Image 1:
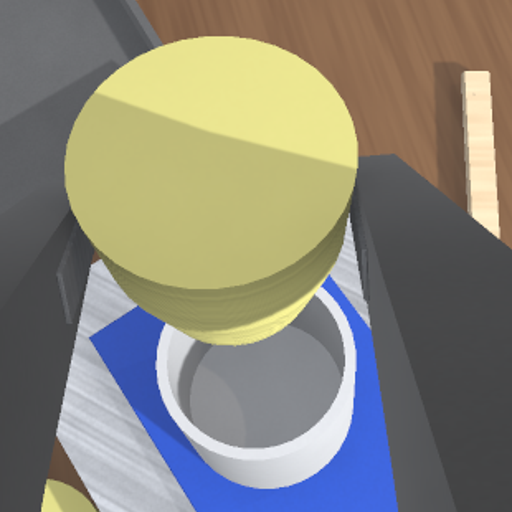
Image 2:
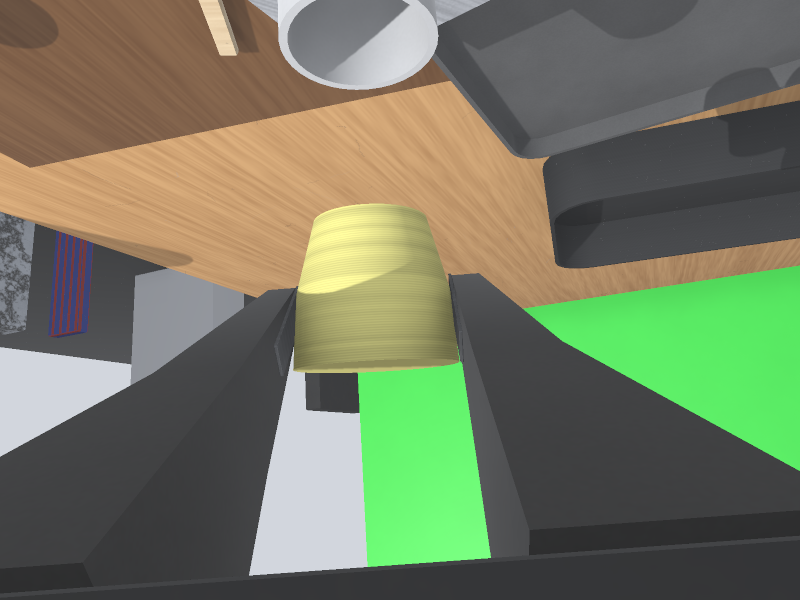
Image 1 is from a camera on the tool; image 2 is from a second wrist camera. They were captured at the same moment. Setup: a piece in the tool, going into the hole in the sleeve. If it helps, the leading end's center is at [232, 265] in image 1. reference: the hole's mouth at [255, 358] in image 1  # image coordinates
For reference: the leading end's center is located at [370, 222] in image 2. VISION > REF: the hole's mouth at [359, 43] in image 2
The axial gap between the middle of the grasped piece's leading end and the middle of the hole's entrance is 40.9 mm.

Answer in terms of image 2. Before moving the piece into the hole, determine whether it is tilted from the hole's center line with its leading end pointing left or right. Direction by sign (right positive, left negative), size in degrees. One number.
+1

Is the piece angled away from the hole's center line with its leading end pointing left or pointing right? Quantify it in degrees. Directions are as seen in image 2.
right, 1 deg

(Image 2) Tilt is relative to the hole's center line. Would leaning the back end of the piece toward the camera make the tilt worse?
No

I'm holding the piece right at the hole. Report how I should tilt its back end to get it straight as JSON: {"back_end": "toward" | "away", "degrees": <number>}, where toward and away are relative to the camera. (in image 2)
{"back_end": "toward", "degrees": 4}

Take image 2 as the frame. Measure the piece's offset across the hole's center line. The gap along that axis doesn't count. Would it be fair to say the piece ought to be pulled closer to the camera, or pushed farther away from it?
pulled

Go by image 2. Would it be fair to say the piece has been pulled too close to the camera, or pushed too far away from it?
pushed
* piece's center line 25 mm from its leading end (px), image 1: [214, 172]
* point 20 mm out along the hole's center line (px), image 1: [245, 323]
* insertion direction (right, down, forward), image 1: [0.05, 0.41, 0.91]
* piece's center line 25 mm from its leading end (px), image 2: [376, 345]
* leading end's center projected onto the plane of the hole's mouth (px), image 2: [360, 48]
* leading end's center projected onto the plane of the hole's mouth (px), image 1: [255, 347]

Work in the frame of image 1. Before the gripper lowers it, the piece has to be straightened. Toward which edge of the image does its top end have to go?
Left
